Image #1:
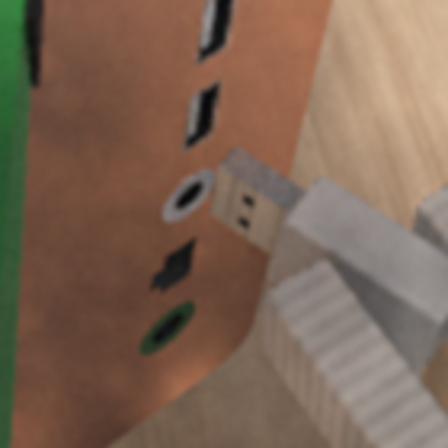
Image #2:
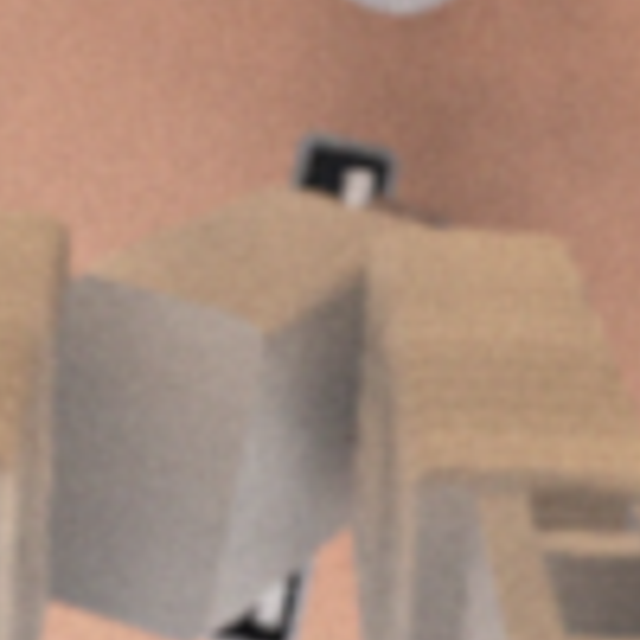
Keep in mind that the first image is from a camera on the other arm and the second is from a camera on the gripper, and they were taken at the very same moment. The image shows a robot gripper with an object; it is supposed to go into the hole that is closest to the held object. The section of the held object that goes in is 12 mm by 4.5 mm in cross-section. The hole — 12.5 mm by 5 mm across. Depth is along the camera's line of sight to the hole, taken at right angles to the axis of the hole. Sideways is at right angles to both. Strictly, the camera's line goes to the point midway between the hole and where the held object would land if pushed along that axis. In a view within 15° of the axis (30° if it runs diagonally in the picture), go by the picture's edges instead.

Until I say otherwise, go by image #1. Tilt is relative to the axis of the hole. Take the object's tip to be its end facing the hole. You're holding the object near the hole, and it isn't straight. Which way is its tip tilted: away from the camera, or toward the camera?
toward
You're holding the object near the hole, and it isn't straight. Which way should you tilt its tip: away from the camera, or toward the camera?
away
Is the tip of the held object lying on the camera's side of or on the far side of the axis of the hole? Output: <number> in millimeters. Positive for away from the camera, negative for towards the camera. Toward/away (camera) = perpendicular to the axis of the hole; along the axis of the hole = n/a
-2
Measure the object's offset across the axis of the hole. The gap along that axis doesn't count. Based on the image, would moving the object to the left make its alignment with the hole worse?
Yes
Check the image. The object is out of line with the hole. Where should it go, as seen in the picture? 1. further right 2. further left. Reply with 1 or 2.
1
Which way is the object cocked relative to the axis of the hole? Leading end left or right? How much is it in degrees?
left, 12 deg
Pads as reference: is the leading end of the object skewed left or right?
left
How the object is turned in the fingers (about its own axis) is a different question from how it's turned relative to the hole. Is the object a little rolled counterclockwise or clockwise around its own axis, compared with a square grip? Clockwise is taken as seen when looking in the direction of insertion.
clockwise
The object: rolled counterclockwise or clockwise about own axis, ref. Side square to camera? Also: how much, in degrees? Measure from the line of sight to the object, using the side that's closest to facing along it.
clockwise, 33 deg
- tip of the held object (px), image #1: (222, 179)
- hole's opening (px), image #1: (202, 115)
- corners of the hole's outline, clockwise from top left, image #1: (193, 97), (219, 80), (210, 133), (184, 149)
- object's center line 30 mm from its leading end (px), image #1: (406, 301)
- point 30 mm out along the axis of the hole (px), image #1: (346, 259)
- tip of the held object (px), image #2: (394, 304)
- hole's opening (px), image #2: (329, 248)
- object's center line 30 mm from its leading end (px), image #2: (189, 428)
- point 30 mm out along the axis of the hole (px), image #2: (263, 393)
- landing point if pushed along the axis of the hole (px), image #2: (408, 261)
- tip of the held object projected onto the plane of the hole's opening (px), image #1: (176, 132)
